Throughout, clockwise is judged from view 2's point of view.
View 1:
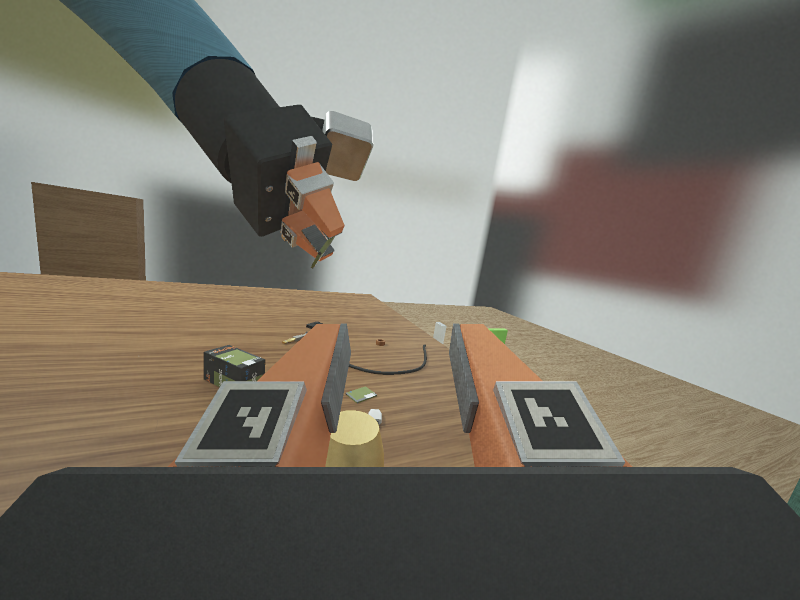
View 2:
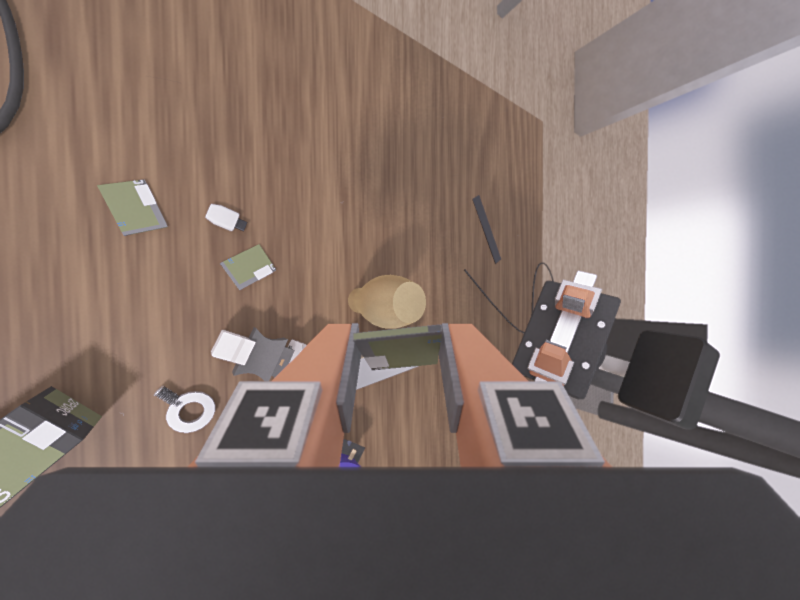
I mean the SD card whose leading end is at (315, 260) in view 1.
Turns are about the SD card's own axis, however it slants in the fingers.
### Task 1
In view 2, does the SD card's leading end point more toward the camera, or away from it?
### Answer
away

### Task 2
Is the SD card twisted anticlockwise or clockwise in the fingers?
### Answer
anticlockwise
